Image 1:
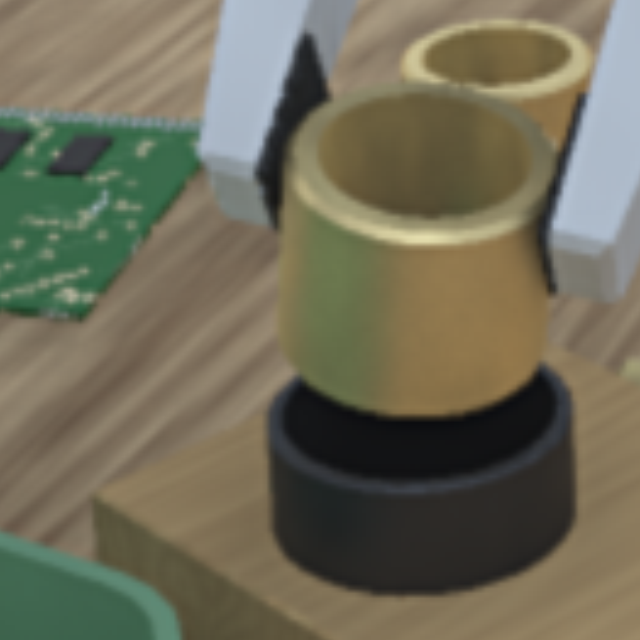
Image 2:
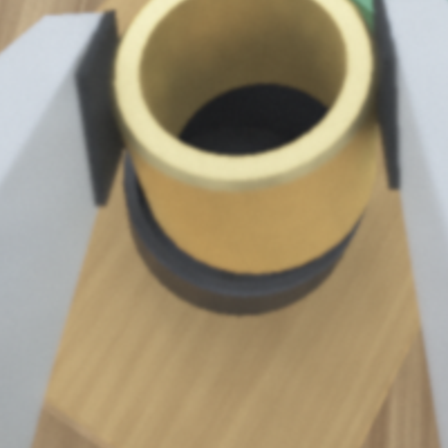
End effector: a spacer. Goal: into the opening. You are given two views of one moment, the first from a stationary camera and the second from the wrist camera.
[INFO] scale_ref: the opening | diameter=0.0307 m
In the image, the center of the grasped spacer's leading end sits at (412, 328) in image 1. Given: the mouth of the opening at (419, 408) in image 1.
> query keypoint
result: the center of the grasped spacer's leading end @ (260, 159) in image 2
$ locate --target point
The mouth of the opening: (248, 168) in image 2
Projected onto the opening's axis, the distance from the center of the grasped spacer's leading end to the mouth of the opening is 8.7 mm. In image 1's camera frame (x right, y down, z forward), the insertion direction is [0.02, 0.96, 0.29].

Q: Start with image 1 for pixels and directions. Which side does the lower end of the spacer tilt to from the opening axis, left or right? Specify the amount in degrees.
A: left, 6°
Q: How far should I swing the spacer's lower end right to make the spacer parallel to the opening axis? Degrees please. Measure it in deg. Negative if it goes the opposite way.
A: 6
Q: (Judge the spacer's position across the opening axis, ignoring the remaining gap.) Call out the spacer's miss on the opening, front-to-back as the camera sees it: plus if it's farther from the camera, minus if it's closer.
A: +2.1 mm
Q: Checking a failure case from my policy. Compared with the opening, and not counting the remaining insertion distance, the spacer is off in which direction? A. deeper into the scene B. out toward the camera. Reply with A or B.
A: A
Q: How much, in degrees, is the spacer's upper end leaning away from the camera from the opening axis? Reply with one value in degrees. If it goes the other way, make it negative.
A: -10
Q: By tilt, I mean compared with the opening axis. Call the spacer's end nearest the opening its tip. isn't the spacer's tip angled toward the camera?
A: no
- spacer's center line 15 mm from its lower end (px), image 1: (420, 217)
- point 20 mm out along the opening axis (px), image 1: (411, 244)
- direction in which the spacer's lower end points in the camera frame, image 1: [-0.09, 0.89, 0.44]
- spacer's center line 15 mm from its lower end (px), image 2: (249, 100)
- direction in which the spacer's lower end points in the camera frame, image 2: [0.04, 0.61, 0.79]
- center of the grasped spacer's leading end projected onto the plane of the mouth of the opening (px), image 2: (256, 181)
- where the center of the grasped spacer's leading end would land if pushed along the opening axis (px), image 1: (415, 399)
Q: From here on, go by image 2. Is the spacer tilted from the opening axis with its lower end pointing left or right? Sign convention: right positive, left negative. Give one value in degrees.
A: 10
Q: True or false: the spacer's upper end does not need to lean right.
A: false
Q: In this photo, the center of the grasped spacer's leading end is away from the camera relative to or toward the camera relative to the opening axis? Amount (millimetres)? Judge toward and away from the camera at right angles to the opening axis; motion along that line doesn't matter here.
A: toward, 1.7 mm
